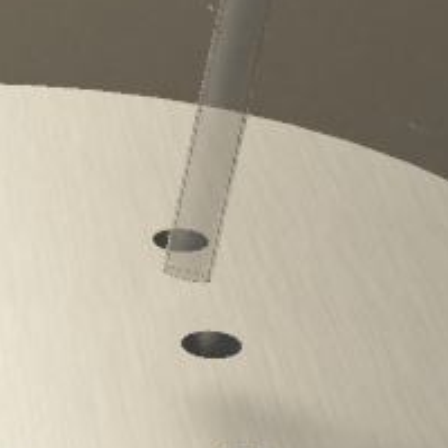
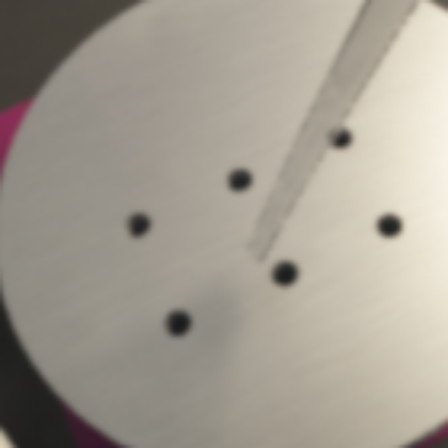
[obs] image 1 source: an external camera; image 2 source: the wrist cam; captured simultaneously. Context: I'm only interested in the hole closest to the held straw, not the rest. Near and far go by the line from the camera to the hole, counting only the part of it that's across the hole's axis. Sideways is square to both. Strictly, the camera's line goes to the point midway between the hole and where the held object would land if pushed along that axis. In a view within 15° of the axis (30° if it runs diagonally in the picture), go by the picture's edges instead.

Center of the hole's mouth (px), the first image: (211, 344)
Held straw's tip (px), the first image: (186, 275)
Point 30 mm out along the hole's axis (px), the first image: (221, 152)
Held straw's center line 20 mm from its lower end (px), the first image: (216, 138)
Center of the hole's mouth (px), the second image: (285, 273)
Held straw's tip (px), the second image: (256, 249)
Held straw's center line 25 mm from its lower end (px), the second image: (271, 220)
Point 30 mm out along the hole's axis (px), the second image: (275, 232)
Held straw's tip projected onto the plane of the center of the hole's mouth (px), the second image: (262, 267)
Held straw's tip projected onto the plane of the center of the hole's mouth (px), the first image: (182, 362)
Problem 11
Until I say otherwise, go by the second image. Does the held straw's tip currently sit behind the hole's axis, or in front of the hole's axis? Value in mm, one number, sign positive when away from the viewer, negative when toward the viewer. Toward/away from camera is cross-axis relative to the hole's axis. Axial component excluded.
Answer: 3.8
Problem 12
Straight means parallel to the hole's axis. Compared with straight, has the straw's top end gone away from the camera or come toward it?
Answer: Toward
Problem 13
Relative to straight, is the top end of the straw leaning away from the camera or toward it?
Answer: It leans 9 degrees toward the camera.
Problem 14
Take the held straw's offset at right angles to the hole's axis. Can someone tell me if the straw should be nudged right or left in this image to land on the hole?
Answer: It should be nudged right.
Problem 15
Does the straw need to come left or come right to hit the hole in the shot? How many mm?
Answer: Right, 6.3 mm
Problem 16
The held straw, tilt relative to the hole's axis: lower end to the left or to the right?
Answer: Left
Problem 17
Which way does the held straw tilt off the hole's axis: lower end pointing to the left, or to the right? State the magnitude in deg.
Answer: 14 deg left
